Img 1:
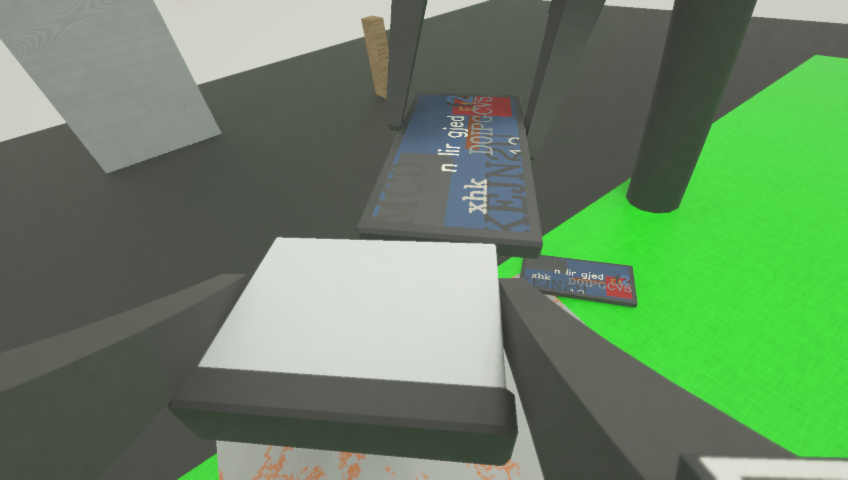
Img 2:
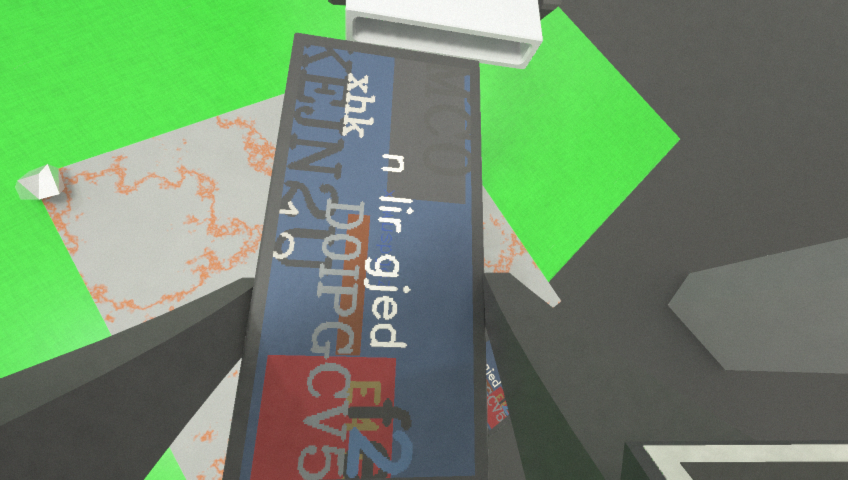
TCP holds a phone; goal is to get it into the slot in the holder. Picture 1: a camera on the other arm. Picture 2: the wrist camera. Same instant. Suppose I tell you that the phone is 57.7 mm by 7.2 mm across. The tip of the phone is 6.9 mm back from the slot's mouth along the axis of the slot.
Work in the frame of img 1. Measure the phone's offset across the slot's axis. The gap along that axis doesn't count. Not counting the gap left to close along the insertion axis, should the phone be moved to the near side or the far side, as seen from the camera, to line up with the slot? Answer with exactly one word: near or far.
far
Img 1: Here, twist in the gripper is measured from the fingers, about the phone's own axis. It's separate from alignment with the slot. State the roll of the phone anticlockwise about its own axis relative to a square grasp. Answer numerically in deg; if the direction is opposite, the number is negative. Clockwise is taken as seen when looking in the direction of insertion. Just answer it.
-12
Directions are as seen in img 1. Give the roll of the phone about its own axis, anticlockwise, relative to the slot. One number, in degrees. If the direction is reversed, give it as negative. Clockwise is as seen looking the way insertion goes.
2
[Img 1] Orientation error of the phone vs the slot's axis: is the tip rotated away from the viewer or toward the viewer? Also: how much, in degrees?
1° away
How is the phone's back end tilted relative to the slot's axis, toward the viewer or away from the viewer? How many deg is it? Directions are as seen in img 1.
1° toward
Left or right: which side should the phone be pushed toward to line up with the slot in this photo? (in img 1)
left
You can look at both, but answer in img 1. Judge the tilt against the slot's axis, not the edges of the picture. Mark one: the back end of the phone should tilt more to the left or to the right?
left
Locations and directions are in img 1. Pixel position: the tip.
[446, 245]
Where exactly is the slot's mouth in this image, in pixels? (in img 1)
[385, 257]
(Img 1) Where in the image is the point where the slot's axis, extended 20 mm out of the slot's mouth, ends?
[395, 217]
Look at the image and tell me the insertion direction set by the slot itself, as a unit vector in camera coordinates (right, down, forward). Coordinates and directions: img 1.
[-0.10, 0.65, -0.75]
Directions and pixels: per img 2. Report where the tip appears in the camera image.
[389, 53]
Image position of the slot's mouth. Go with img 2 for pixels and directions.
[444, 42]
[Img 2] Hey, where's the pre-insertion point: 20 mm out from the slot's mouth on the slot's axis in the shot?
[446, 93]
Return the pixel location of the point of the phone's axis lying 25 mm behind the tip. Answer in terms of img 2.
[385, 120]
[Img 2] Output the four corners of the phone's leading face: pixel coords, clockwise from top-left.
[298, 32], [476, 60], [471, 71], [300, 45]
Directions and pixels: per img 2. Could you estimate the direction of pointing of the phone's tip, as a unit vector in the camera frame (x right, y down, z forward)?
[0.03, -0.96, 0.29]
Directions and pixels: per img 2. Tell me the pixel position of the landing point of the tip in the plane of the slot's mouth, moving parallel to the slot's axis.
[390, 35]
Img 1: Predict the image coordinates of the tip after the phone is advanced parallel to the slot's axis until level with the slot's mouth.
[445, 261]
